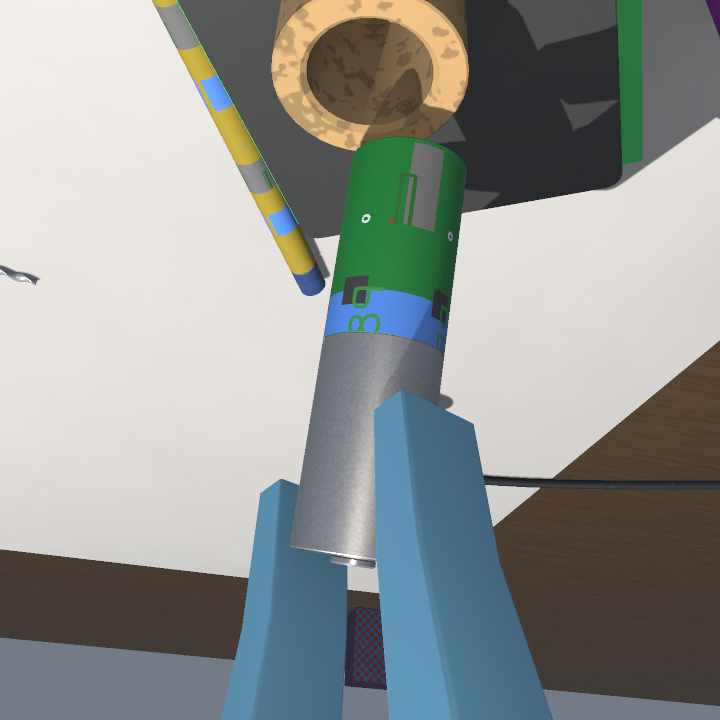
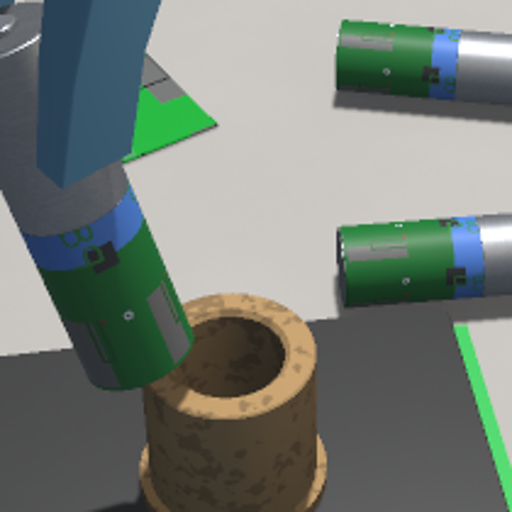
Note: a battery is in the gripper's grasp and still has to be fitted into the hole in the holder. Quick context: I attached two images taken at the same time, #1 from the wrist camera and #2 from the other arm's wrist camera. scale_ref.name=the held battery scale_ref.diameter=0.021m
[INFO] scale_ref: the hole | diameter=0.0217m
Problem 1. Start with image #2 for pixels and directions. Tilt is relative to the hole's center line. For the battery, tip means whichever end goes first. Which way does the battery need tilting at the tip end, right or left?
Left
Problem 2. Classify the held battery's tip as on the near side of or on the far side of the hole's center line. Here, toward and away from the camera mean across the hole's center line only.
near side
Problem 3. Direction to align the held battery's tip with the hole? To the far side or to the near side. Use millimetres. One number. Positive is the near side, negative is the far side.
-3.7
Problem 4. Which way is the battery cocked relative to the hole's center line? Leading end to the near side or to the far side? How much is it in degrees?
near side, 10.7°
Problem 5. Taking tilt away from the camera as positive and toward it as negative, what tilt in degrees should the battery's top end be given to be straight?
-10.7°
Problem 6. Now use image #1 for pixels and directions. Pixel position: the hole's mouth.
(369, 79)
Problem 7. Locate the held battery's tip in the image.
(409, 165)
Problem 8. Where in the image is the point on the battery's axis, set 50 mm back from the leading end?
(371, 435)
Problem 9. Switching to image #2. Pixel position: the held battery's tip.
(140, 355)
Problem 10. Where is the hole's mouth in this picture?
(228, 352)
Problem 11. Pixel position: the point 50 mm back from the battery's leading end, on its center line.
(41, 130)
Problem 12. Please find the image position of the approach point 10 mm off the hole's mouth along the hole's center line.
(226, 314)
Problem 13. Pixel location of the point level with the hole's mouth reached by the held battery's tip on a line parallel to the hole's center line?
(142, 373)
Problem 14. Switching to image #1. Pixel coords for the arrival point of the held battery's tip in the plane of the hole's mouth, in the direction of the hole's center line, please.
(409, 147)
